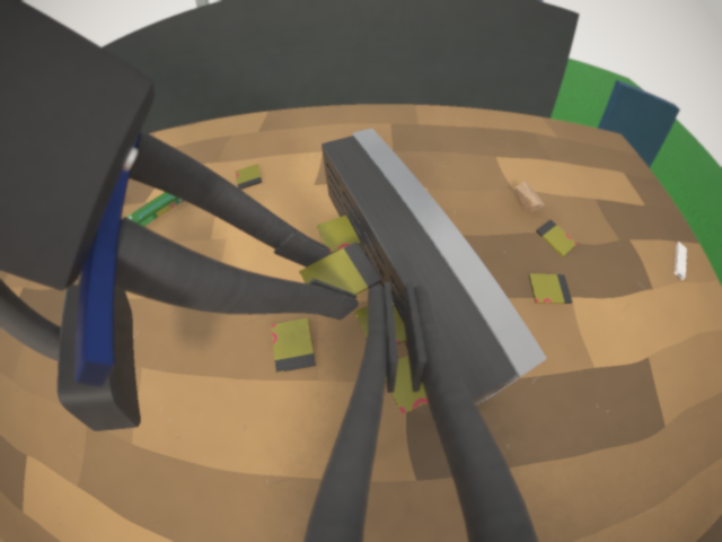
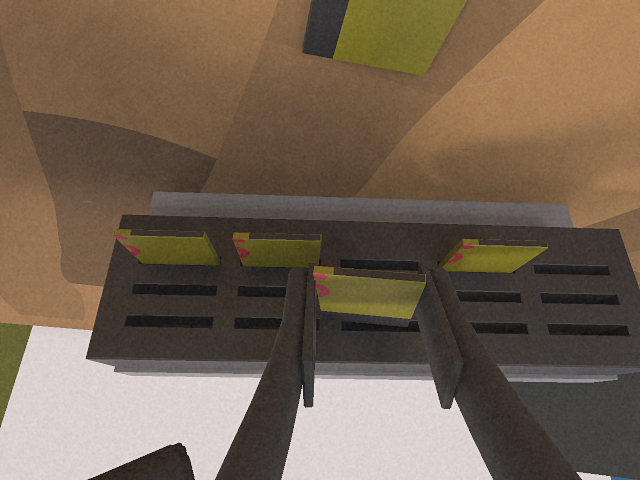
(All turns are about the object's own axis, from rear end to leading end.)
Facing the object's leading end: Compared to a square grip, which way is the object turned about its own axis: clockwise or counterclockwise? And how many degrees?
Counterclockwise, 6°

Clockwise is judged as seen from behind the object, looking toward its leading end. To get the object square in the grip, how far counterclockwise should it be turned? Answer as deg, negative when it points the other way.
6
